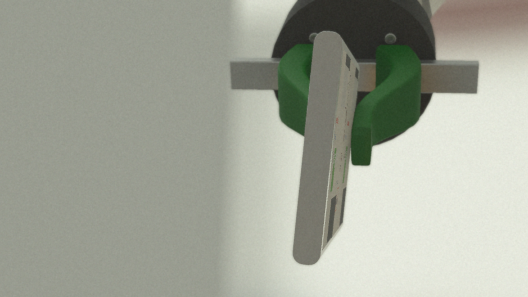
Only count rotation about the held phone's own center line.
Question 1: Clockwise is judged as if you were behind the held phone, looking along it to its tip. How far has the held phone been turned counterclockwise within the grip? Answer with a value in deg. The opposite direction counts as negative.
4.2
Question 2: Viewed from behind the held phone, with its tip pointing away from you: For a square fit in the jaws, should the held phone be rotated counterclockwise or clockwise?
Clockwise
